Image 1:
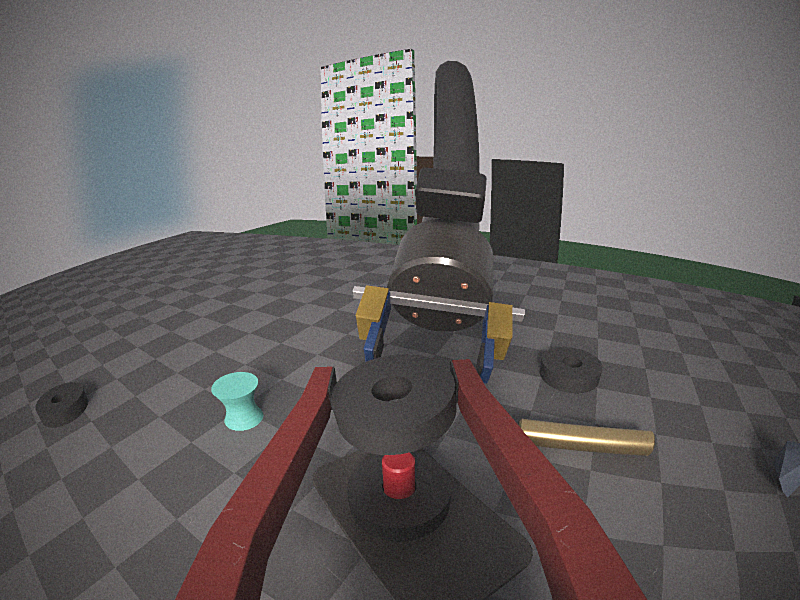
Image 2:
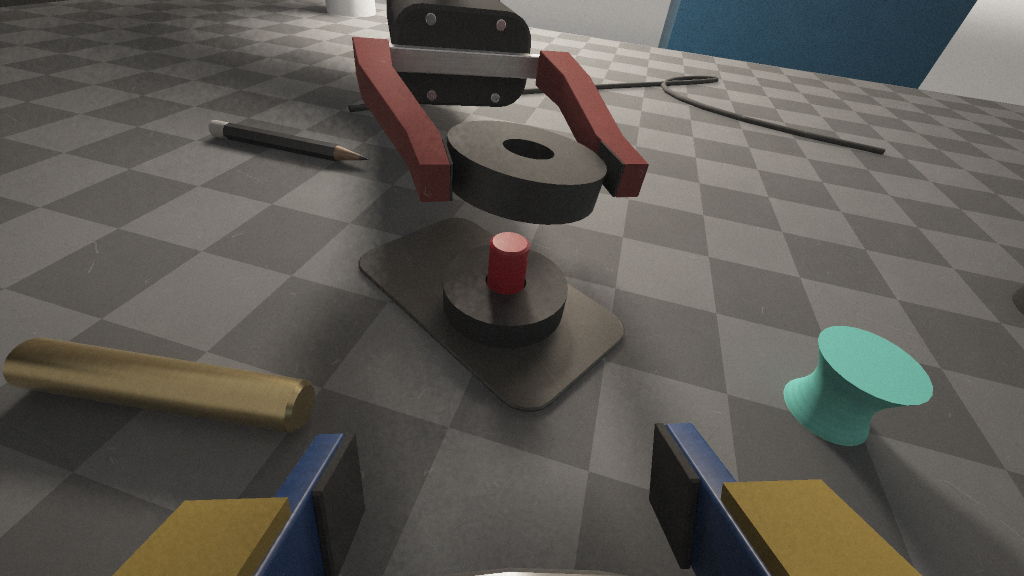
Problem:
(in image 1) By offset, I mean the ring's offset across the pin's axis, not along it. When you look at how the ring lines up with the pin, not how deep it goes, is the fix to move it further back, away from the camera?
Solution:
No
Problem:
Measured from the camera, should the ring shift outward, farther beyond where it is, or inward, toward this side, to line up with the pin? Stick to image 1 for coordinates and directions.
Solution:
Inward
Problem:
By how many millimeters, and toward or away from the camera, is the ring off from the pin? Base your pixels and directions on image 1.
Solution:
3.9 mm away from the camera.
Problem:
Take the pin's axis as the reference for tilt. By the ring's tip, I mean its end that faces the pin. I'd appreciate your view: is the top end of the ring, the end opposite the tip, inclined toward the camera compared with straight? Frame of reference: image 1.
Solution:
Yes
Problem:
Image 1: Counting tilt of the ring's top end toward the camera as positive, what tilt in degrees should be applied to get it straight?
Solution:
-2.4°
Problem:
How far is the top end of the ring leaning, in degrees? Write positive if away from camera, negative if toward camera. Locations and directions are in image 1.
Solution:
-2.4°
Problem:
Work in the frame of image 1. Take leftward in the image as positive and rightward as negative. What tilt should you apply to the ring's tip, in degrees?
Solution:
7.0°
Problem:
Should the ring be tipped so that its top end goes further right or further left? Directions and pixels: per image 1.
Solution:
right
